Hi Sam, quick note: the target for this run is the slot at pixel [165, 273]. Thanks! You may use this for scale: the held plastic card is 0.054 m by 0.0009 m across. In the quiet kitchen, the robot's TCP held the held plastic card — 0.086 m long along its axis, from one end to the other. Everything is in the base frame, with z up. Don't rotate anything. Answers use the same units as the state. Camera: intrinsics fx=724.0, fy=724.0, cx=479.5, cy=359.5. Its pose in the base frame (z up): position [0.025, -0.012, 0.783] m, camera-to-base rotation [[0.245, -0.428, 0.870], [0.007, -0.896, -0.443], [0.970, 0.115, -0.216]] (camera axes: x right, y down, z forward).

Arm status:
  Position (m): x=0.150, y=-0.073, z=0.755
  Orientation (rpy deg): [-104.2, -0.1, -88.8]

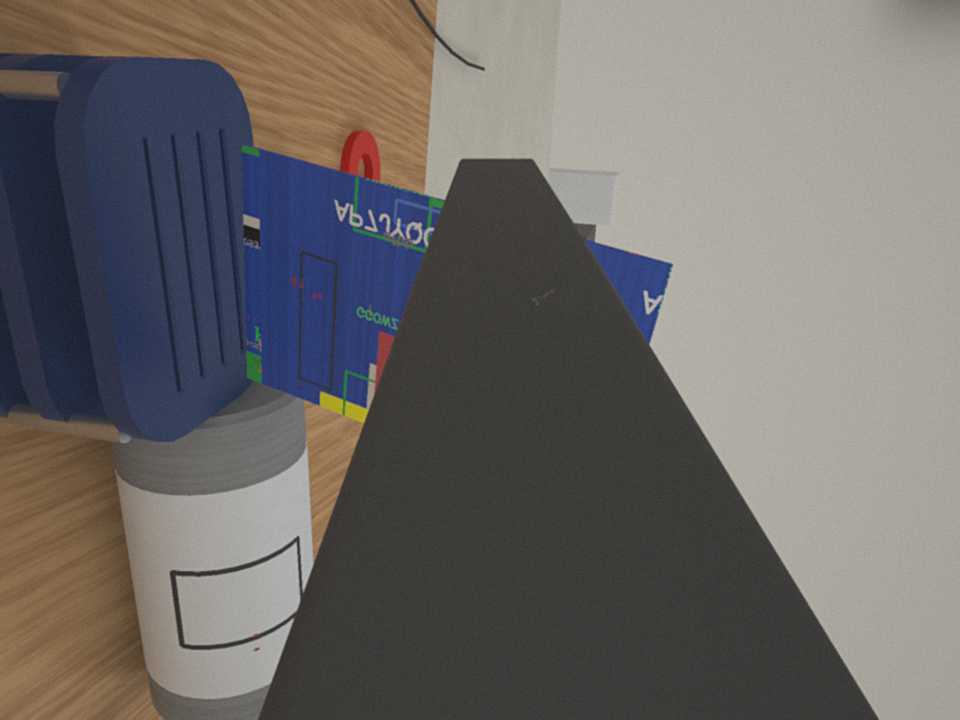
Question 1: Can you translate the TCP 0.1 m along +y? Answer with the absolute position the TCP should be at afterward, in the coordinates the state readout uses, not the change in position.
x=0.150, y=0.027, z=0.755
